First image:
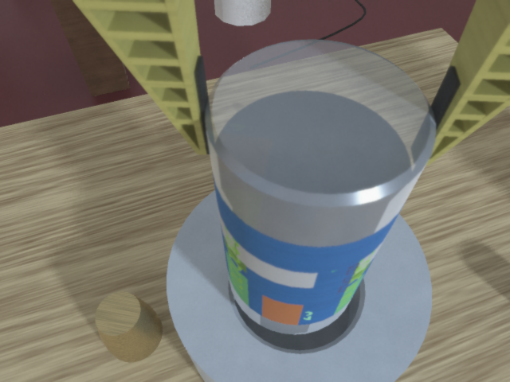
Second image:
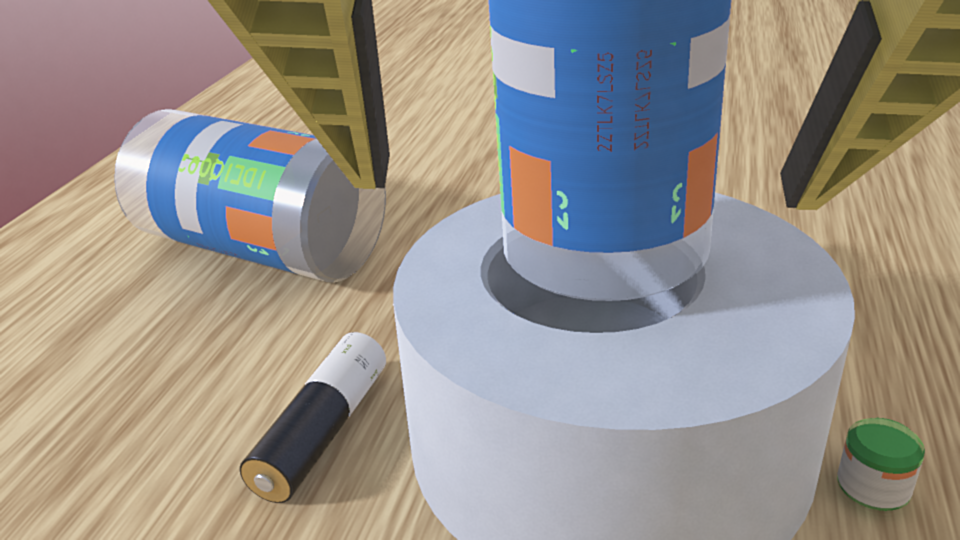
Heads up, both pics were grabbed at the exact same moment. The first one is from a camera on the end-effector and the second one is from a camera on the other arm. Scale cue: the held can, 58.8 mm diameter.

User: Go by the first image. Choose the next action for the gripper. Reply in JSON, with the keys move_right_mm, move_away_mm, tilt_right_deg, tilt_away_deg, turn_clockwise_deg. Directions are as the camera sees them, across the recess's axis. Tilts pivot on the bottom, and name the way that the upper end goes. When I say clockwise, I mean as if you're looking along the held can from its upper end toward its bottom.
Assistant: {"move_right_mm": 3.2, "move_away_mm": -2.4, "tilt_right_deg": 0, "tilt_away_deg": 1, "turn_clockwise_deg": 0}
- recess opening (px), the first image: x=296, y=282
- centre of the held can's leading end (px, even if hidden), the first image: x=291, y=271
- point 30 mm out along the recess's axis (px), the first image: x=301, y=254
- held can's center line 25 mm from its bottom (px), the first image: x=295, y=248
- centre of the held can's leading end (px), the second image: x=604, y=248
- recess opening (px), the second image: x=591, y=267
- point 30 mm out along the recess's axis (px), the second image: x=593, y=174
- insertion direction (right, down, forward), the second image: [0.05, 0.85, 0.53]
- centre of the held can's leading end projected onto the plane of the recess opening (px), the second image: x=604, y=265
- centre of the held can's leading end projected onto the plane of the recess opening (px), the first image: x=290, y=277
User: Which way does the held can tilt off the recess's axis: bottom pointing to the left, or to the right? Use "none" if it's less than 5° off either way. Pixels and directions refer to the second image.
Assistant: none
